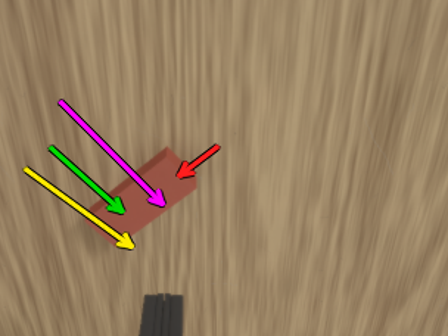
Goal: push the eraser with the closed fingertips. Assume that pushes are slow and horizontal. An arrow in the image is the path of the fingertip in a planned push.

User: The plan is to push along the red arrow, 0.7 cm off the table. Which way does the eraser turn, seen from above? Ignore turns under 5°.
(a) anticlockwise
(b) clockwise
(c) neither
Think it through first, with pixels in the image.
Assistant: The push goes from [217, 147] to [179, 175].
In the image, it goes mostly left.
The center of mass is at [140, 198].
The push's line passes through the center of mass.
Pushing left, through the center of mass, slides it with almost no turn.
Answer: c
